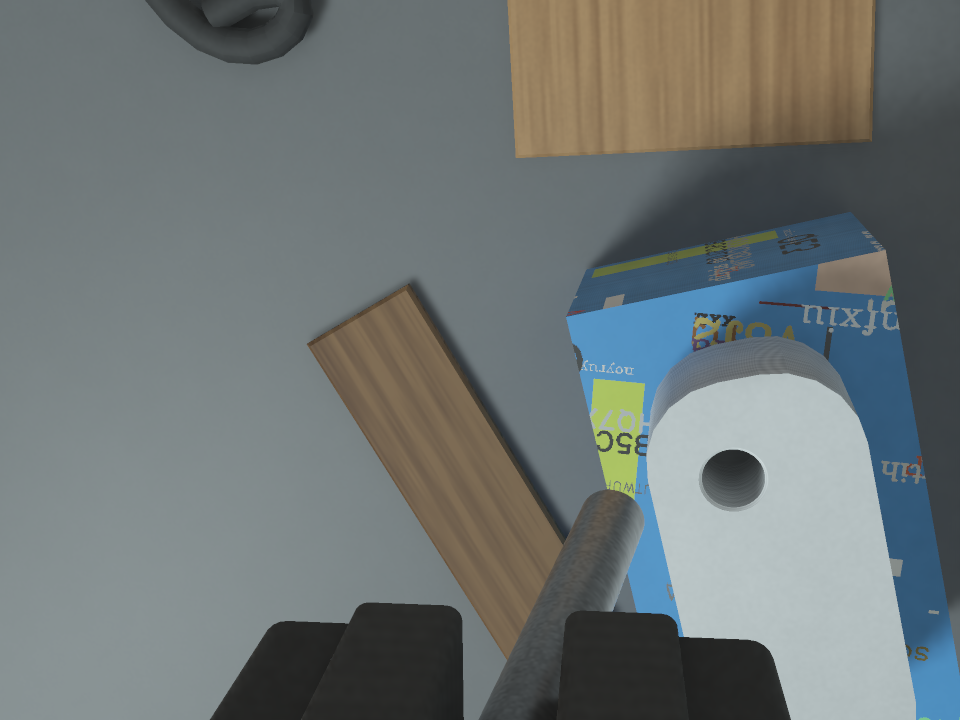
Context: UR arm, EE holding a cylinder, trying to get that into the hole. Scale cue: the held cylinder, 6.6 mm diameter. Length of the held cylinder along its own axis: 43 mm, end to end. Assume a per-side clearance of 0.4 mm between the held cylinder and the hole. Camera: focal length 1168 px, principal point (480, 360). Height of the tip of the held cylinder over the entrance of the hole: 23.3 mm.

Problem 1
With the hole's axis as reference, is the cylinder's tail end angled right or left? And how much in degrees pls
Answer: Left, 8°
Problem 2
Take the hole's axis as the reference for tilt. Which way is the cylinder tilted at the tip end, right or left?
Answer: Right
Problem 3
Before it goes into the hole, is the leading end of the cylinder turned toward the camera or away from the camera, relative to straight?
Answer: toward
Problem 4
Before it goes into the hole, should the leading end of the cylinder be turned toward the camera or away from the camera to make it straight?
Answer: away
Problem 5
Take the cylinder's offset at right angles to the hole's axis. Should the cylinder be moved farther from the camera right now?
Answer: Yes
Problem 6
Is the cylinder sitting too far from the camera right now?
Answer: No
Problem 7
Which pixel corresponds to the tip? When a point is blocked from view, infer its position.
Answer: (612, 518)
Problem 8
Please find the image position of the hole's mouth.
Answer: (733, 479)
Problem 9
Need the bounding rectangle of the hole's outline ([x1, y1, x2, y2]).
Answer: [702, 450, 765, 508]
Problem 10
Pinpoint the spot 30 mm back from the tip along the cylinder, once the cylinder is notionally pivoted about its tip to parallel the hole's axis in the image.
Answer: (588, 670)
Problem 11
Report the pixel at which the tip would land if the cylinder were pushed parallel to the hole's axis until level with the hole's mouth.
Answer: (624, 442)
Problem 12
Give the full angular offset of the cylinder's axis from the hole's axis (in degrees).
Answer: 11°
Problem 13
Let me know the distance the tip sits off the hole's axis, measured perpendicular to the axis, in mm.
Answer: 14 mm
